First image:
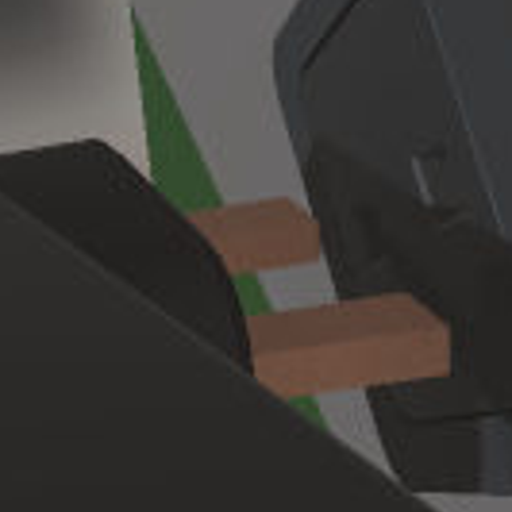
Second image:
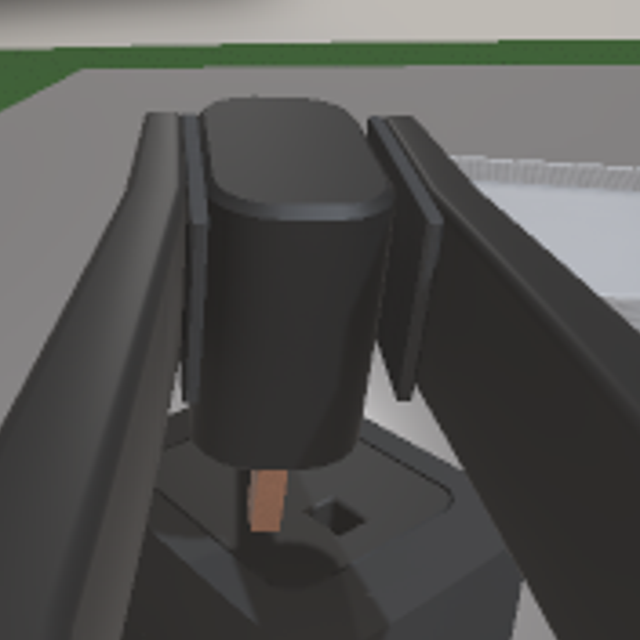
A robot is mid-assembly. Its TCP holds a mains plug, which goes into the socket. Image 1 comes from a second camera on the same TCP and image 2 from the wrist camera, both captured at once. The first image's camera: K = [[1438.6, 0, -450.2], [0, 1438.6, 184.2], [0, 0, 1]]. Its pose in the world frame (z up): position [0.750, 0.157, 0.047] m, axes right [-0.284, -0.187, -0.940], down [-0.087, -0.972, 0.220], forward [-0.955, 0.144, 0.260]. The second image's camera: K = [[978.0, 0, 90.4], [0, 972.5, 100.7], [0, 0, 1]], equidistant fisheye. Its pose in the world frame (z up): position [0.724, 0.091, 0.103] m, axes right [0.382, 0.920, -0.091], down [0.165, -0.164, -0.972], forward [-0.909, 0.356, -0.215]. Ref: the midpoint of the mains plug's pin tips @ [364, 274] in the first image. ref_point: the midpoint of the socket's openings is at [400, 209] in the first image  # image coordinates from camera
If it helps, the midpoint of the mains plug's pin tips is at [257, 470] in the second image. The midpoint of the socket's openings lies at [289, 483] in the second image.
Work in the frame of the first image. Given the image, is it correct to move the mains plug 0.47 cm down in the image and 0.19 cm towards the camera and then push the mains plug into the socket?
Not yet. That move goes the wrong way. Tilt the mains plug's tail end 8.3° away from the camera, pivoting on its leading end. Twist it 32.3° counterclockwise, as seen from its tail end. Shift the mains plug 0.47 cm up in the image and 0.19 cm towards the camera. Then push it straight in.

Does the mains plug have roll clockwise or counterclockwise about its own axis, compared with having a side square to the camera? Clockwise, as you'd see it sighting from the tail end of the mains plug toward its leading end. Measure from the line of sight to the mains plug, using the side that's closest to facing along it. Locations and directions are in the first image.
Clockwise
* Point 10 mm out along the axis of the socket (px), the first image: [269, 235]
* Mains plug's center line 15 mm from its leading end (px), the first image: [179, 304]
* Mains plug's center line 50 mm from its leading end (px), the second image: [286, 173]
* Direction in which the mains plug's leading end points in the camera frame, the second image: [0.00, 0.94, 0.33]
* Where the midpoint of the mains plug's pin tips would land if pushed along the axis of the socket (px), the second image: [257, 488]
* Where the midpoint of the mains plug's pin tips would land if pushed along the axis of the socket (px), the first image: [409, 266]

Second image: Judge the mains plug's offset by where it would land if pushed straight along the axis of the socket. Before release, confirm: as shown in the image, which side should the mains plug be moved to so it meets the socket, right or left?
Right

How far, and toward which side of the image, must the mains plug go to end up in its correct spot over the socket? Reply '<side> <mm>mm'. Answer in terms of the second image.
right 5.0mm

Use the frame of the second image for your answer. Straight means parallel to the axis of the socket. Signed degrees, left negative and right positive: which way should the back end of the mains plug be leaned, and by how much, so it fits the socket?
-6.0°

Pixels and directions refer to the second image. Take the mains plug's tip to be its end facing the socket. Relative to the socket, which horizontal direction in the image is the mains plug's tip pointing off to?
Left
